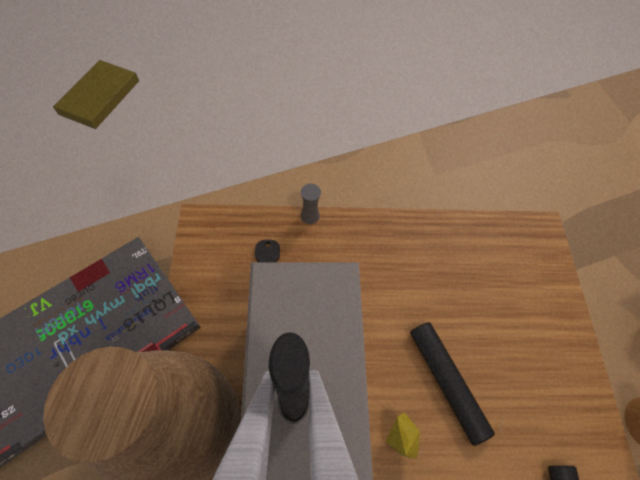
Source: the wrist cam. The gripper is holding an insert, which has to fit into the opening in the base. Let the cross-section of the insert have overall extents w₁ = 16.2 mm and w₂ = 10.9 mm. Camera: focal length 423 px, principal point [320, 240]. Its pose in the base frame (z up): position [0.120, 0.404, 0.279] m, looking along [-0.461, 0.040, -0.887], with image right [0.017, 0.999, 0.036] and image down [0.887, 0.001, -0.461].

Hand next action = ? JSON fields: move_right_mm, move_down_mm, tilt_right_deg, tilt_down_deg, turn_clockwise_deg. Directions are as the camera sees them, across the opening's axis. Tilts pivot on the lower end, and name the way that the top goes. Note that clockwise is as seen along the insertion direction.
{"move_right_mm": -0.1, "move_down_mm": 0.4, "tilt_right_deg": 0, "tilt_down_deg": 0, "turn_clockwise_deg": 0}
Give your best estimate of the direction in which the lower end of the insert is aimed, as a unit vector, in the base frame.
[0.00, 0.00, -1.00]
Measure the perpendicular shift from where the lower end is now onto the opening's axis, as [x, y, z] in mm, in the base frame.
[0.4, -0.1, 0.0]
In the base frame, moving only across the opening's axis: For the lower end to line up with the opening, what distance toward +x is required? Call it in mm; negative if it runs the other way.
0
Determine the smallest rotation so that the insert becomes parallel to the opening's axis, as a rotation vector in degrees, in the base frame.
[0, 0, 0]
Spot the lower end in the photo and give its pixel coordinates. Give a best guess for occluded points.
[294, 398]
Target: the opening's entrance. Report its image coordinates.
[294, 399]
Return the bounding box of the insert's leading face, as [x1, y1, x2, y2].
[283, 381, 304, 416]
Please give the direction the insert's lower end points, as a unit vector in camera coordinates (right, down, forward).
[-0.04, 0.46, 0.89]
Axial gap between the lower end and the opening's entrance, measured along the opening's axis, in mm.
Unclear when looking along the axis: about 0 to 11 mm. A side view would settle it.
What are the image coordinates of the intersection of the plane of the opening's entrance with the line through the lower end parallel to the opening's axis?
[294, 398]
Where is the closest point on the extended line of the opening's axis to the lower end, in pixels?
[294, 399]
